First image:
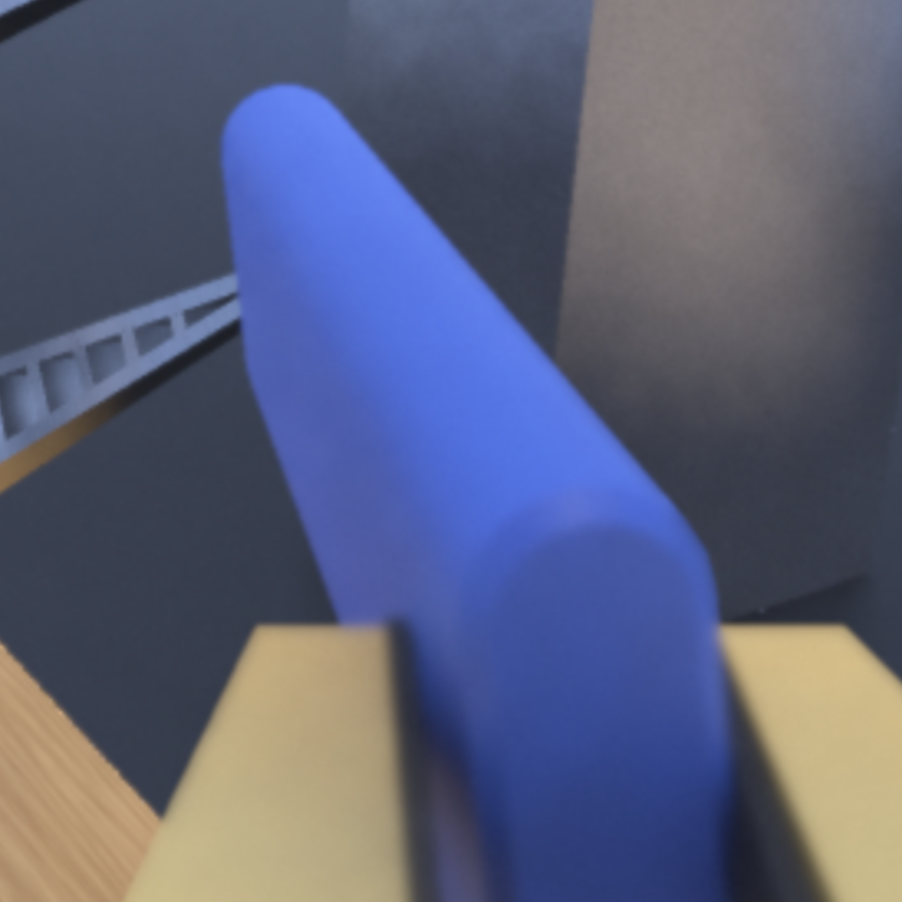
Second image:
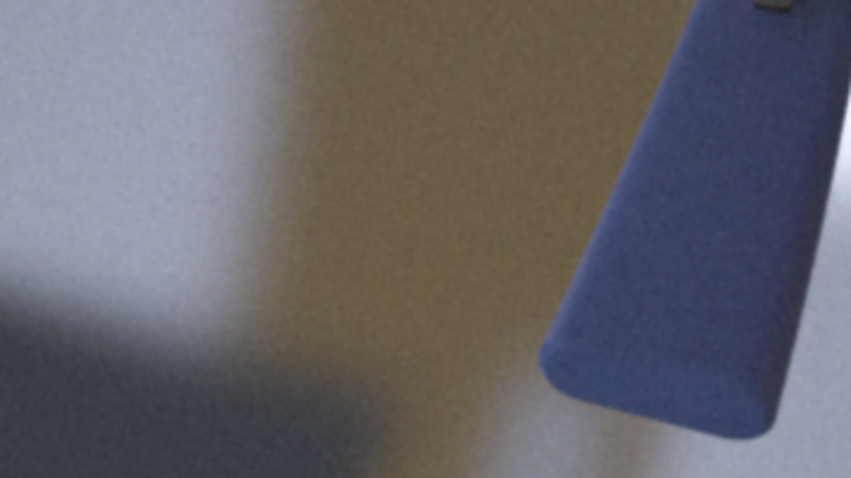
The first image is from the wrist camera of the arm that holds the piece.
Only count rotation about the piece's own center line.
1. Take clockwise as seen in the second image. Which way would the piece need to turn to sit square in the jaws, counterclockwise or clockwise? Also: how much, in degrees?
Counterclockwise, 6.4 degrees

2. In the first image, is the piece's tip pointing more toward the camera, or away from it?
Away

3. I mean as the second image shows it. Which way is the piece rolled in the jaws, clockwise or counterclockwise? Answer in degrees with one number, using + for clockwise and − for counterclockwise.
+6.4

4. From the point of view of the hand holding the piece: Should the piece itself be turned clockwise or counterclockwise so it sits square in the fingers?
Clockwise
